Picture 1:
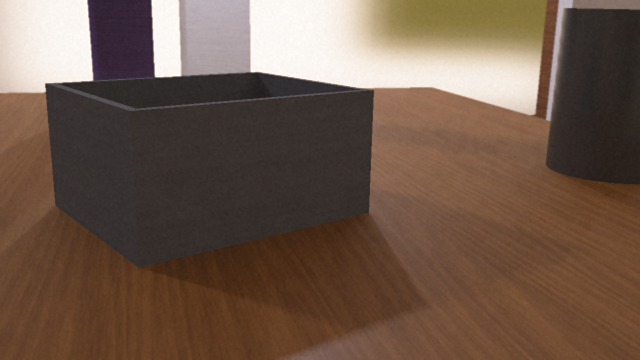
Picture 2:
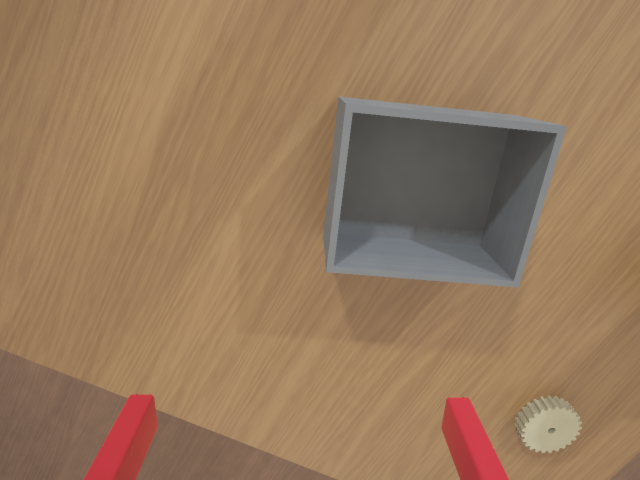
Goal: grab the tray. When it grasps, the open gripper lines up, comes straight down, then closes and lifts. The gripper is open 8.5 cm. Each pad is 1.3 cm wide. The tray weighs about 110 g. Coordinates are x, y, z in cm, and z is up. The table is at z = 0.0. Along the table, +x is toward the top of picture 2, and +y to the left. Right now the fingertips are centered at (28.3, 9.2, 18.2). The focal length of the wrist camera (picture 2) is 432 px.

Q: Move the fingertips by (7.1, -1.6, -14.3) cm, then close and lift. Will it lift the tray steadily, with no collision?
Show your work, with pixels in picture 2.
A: Open fingertips: (255, 113) and (409, 118)
Their height above the table: 3.9 cm
Way in: a finger hits the tray at (430, 113).
Answer: No

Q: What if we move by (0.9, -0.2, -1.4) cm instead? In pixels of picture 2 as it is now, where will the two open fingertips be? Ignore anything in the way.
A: (176, 353) and (440, 356)

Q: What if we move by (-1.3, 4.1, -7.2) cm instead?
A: (124, 317) and (308, 319)
